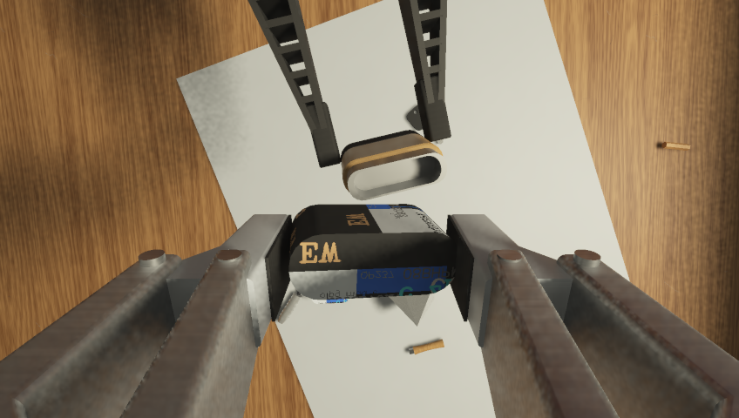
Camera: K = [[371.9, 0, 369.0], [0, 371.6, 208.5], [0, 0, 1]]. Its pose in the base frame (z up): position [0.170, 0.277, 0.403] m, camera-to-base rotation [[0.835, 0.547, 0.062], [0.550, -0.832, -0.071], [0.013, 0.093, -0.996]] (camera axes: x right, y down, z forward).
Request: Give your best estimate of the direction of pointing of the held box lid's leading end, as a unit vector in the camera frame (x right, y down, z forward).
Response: [-0.18, -0.30, 0.94]
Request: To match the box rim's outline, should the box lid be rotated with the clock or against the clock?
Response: against
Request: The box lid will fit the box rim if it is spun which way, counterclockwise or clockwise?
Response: counterclockwise
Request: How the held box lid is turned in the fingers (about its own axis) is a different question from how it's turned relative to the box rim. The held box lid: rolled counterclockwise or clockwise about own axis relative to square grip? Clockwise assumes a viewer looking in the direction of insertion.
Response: clockwise
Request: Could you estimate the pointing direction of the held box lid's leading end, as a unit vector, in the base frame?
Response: [-0.26, 0.08, -0.96]
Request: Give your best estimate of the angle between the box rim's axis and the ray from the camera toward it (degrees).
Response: 17.0°
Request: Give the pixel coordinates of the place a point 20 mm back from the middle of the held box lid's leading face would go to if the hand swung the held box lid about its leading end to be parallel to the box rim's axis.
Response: [367, 262]
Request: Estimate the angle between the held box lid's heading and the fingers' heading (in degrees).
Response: 10.8°
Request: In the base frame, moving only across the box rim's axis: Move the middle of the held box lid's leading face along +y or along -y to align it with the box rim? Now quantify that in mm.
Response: +y, 15.9 mm
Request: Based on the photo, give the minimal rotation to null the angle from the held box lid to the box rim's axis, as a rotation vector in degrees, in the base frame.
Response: [4, -4, -1]
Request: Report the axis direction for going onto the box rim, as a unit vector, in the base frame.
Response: [-0.19, 0.16, -0.97]
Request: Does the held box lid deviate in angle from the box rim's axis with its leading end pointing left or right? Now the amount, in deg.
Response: left, 5.8°
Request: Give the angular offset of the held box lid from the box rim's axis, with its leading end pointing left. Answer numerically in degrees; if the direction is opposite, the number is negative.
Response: 5.8
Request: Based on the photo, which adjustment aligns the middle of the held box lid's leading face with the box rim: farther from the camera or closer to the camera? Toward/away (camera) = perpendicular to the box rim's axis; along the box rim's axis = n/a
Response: closer
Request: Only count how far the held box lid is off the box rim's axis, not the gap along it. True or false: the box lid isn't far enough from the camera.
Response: False
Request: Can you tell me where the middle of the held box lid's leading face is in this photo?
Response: [361, 230]
